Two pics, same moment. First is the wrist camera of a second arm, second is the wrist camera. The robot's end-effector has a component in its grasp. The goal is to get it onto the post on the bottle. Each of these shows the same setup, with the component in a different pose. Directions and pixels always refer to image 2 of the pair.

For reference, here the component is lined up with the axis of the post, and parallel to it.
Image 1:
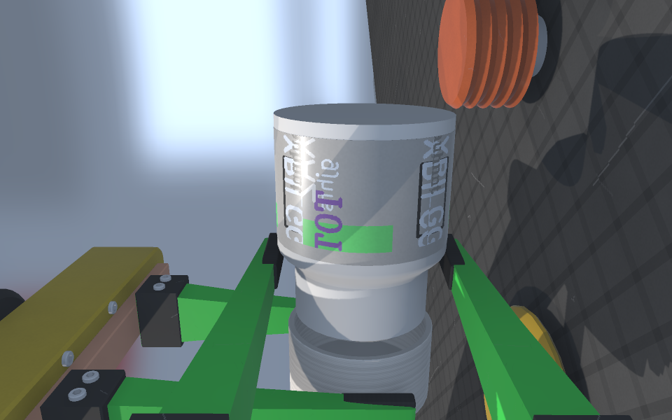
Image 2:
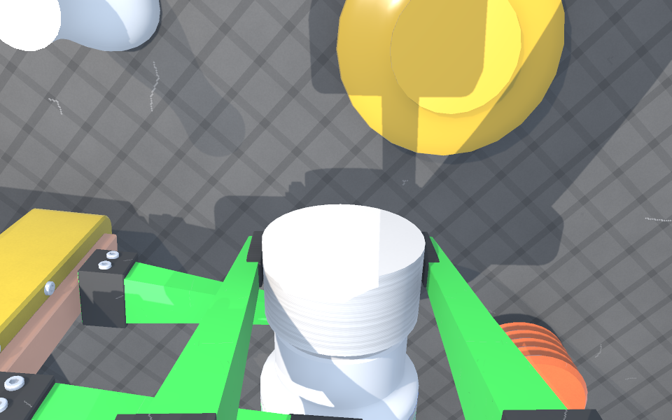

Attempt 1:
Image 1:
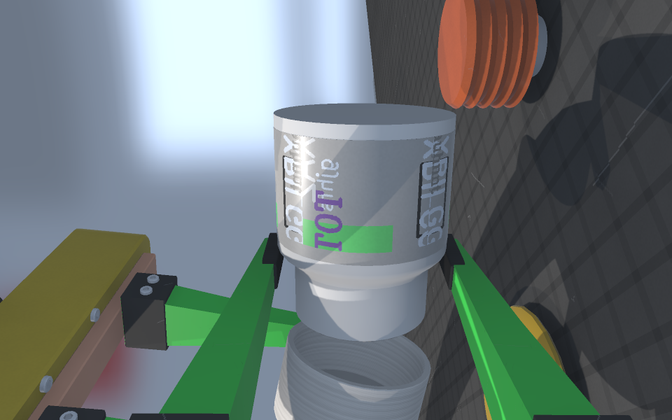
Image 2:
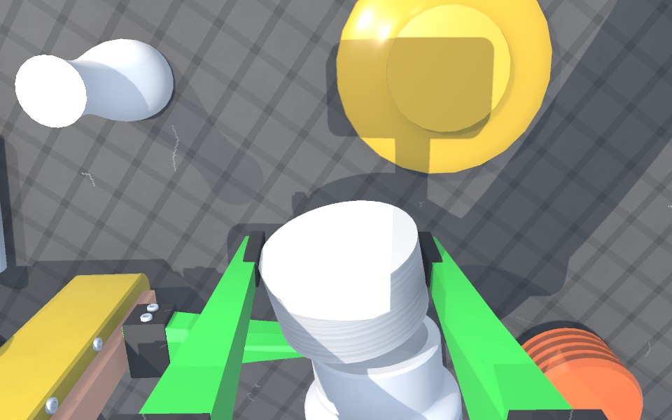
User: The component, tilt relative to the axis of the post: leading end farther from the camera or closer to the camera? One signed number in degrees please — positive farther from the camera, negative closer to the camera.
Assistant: 11
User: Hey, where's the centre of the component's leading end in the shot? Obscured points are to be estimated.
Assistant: (353, 306)
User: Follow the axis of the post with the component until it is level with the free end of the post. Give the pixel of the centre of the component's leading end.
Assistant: (357, 337)
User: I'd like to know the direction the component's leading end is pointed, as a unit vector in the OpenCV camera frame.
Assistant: [0.21, 0.84, 0.49]

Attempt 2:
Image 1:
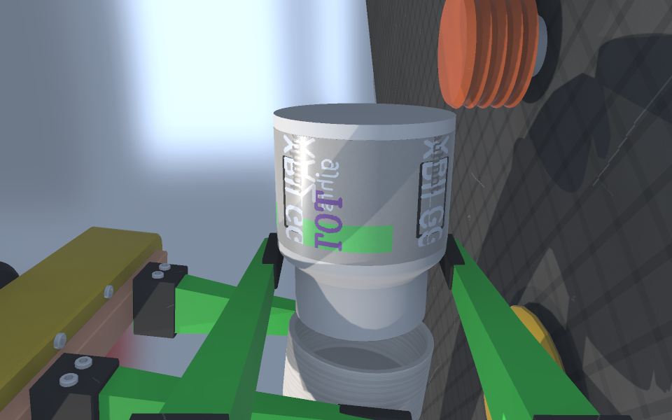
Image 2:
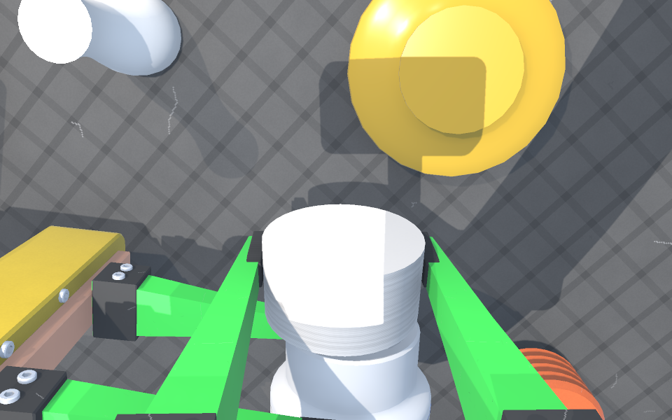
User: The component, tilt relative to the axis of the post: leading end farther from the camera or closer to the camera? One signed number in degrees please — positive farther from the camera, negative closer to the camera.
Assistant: 6
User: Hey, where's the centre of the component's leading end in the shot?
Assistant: (341, 306)
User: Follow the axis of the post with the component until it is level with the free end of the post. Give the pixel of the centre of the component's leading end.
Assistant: (341, 322)
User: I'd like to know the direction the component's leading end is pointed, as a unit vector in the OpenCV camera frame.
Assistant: [-0.02, 0.91, 0.40]
